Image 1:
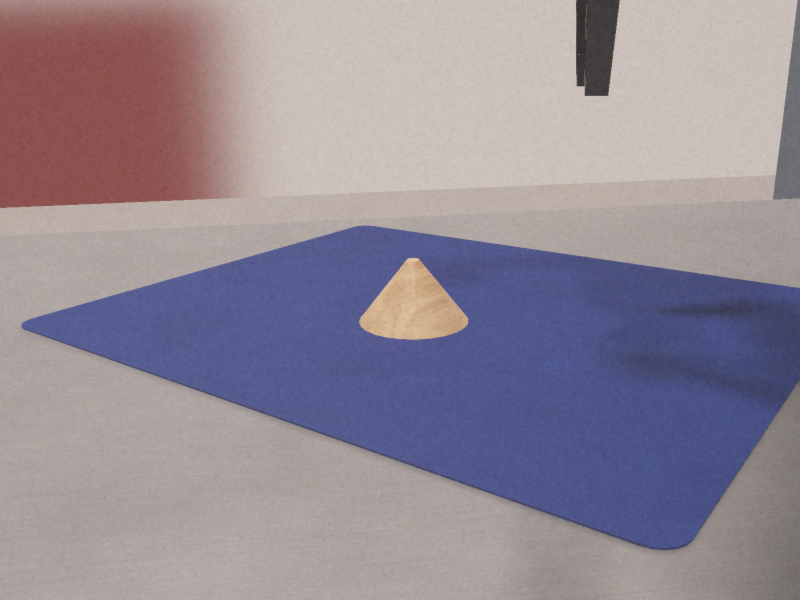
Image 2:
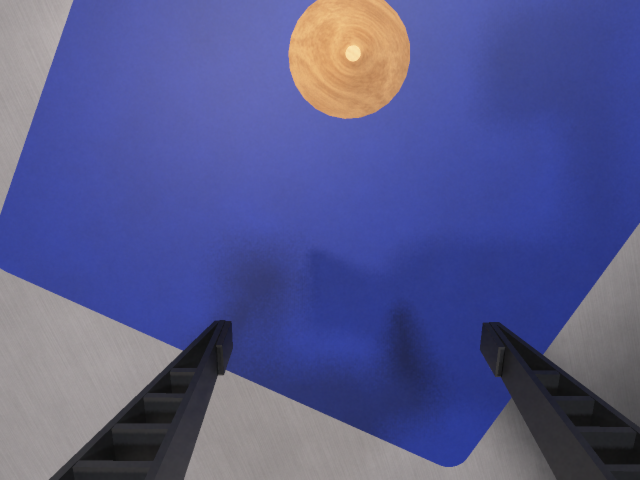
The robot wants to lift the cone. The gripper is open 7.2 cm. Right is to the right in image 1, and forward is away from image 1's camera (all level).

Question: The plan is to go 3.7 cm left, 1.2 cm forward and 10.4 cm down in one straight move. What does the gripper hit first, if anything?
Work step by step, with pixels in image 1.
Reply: Path of the gripper's tip: [590, 90] to [499, 307]
Height above the table: 11.1 cm to 0.7 cm
Nothing is in the way.
Answer: Nothing
